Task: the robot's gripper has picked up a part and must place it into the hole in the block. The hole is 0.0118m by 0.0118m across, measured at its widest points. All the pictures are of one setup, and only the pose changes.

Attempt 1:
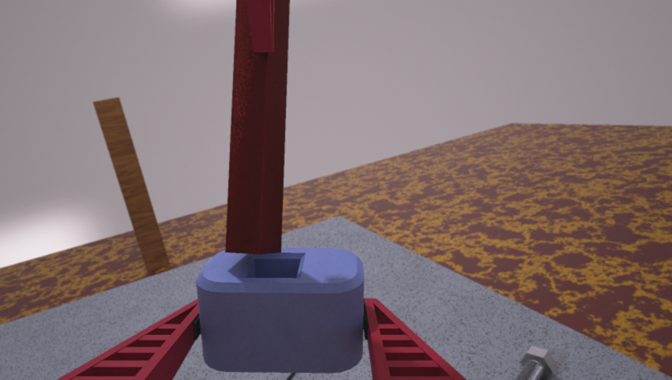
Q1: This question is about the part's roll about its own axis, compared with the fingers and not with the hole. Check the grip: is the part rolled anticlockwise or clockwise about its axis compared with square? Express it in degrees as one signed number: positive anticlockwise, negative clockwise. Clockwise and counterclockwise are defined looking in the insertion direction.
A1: -23
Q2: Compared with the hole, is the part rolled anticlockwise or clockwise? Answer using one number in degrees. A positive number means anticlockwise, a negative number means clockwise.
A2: -23
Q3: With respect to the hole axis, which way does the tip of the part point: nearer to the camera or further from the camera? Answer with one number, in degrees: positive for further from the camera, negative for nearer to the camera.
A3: -19
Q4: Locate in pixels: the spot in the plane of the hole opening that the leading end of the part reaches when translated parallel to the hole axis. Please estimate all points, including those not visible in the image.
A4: (254, 262)
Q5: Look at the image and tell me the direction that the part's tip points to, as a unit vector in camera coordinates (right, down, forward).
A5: [-0.02, 1.00, -0.08]

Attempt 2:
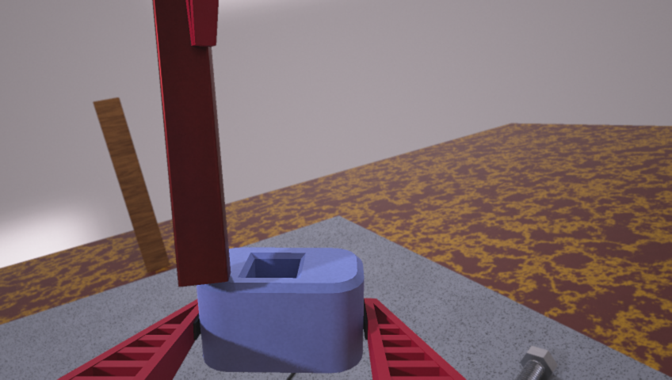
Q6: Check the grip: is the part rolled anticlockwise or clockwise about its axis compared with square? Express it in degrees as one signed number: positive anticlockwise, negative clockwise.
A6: -18
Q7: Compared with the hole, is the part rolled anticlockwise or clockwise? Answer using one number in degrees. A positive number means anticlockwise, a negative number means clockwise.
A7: 12
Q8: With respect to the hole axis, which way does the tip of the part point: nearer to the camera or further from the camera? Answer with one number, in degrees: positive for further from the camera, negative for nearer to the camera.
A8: -14
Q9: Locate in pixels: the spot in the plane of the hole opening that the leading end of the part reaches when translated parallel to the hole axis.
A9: (206, 286)
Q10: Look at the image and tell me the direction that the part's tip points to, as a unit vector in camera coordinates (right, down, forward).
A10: [0.08, 1.00, 0.04]

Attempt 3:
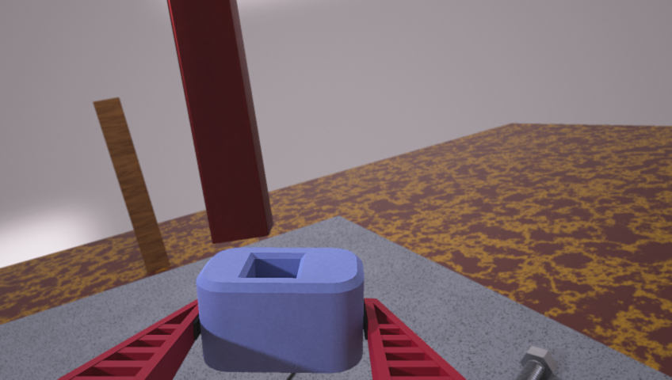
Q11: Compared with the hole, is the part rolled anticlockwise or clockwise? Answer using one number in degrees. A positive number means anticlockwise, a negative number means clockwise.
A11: 4
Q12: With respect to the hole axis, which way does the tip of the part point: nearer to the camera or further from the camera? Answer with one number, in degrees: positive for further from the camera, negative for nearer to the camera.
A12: -8
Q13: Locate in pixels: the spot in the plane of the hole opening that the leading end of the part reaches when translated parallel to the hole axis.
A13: (249, 309)
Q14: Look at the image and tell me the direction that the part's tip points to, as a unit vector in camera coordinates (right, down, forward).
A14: [0.14, 0.98, 0.15]

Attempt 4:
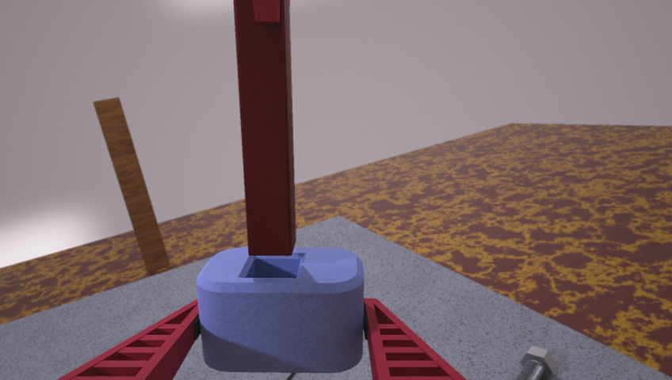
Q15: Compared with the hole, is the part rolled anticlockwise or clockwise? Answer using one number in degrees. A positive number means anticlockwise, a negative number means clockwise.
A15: 0
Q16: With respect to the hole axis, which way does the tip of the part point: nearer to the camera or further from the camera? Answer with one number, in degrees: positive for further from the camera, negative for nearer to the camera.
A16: 0
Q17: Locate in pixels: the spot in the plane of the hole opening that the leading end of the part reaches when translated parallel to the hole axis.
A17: (273, 264)
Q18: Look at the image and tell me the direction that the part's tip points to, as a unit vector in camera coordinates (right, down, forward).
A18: [0.00, 0.96, 0.26]

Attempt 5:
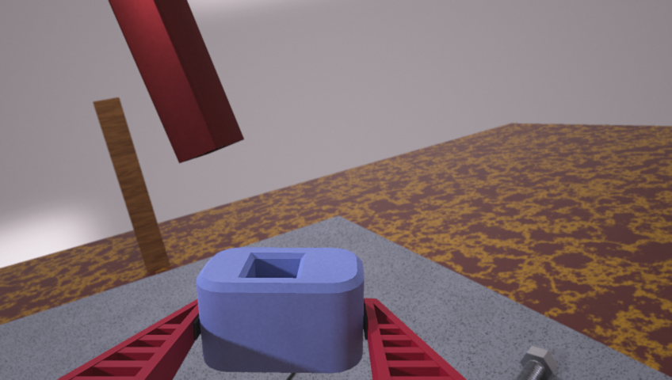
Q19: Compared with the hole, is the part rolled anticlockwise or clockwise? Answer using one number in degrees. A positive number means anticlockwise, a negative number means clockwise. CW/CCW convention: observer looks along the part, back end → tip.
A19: -17
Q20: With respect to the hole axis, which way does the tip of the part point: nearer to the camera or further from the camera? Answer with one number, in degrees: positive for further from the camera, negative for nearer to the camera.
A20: -11
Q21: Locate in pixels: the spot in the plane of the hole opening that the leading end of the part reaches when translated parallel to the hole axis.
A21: (223, 287)
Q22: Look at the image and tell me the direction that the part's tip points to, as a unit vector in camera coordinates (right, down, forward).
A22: [0.36, 0.92, 0.14]

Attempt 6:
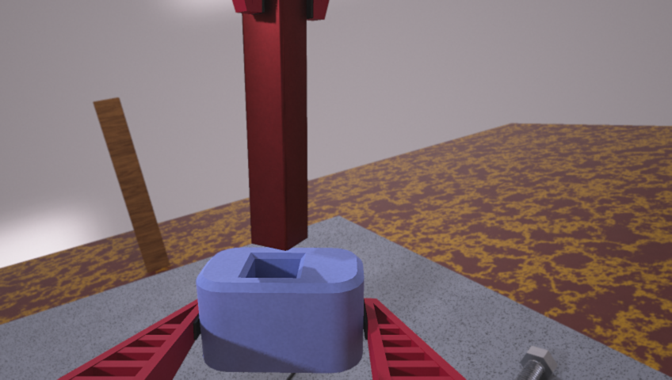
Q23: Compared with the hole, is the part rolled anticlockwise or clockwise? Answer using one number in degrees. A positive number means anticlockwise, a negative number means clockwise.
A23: -25
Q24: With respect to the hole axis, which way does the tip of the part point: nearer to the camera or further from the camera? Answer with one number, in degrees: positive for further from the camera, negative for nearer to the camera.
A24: 0
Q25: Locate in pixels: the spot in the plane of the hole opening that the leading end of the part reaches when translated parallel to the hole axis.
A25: (281, 264)
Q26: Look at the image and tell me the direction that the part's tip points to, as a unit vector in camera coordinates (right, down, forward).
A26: [-0.01, 0.97, 0.26]

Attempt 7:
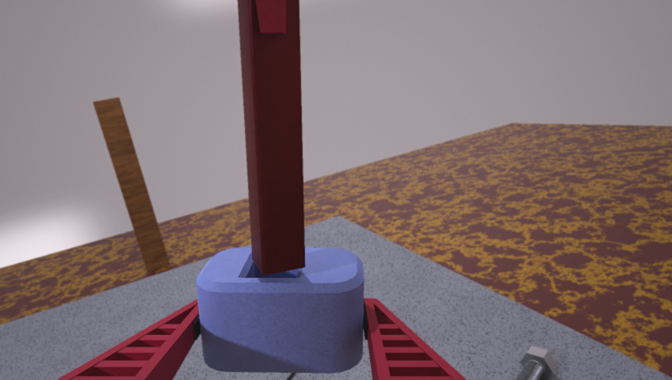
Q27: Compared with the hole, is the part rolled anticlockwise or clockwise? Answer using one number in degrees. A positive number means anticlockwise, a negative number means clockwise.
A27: 26
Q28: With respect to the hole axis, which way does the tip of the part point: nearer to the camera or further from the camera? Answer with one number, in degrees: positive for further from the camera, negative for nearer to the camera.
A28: 0
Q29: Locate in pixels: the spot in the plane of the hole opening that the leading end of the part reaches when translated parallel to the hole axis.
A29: (278, 271)
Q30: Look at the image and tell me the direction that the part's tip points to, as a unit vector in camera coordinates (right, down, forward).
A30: [0.00, 0.96, 0.26]

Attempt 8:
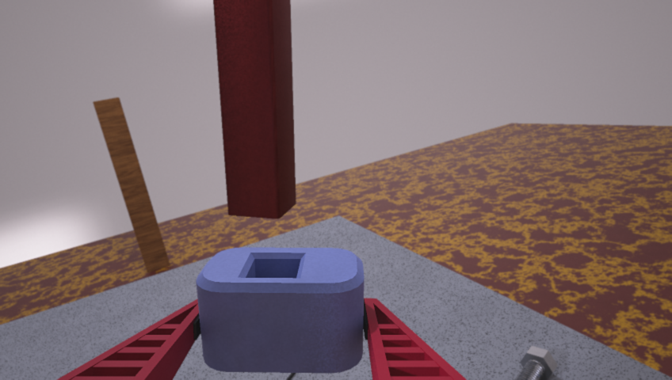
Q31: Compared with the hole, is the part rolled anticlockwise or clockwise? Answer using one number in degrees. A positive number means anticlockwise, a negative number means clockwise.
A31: -12
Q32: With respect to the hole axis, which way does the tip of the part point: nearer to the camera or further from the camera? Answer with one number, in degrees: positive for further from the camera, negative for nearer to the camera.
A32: 0
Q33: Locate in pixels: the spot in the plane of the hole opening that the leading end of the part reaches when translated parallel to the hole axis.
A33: (267, 303)
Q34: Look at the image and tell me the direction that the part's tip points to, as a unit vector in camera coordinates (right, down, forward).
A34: [0.00, 0.96, 0.26]
